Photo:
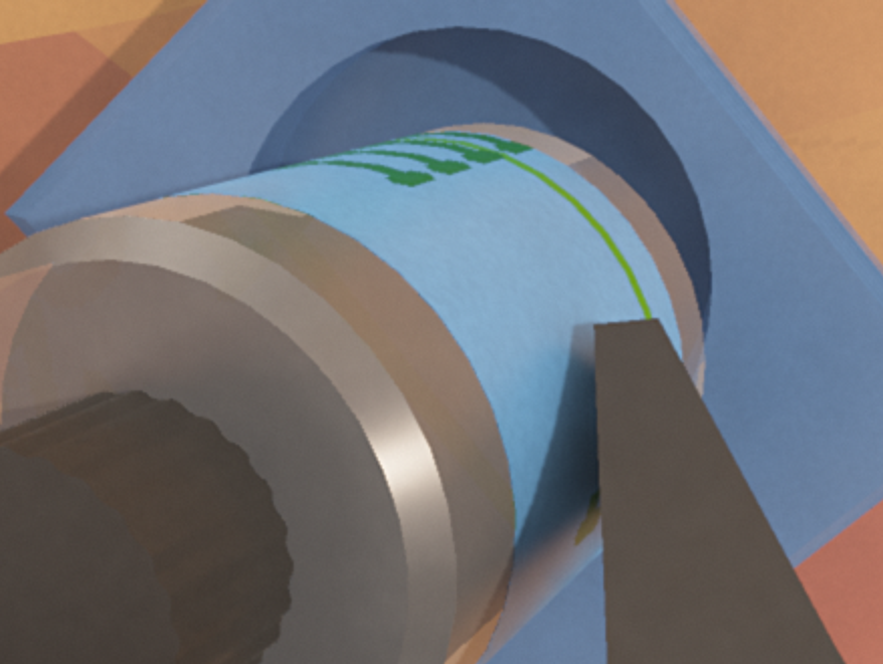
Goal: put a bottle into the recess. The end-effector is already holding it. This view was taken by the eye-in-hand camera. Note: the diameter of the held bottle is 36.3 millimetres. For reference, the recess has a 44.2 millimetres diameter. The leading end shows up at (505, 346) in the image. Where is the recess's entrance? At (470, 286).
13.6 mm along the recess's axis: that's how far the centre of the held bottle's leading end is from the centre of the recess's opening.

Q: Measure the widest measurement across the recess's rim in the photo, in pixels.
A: 496

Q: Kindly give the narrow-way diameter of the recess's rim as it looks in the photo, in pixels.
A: 472

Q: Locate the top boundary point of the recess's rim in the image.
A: (462, 27)

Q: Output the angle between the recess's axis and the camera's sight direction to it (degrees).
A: 13

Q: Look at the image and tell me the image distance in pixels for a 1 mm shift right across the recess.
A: 10.9

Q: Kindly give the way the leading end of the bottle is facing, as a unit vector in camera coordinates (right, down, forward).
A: [0.32, -0.40, 0.86]

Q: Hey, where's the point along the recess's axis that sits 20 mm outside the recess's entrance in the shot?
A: (439, 332)

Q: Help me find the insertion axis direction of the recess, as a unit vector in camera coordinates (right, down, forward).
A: [0.06, -0.42, 0.91]

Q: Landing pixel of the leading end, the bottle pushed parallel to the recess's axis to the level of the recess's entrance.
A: (521, 314)

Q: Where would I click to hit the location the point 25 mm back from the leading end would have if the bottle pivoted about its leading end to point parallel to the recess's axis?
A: (467, 422)

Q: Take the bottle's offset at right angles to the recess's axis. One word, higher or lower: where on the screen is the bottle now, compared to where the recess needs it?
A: lower

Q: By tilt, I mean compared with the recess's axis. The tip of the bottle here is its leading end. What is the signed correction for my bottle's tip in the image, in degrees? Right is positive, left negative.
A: -16°

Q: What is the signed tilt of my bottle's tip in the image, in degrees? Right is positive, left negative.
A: 16°

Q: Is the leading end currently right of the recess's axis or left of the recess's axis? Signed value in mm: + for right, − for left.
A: 5
